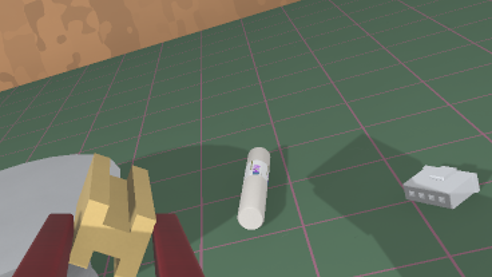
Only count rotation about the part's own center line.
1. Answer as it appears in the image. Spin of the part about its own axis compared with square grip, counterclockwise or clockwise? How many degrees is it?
19 degrees clockwise

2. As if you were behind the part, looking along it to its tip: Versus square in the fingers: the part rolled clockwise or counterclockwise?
clockwise

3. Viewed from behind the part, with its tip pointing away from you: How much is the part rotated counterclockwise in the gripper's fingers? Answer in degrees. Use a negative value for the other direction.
-19

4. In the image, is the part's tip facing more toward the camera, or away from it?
away
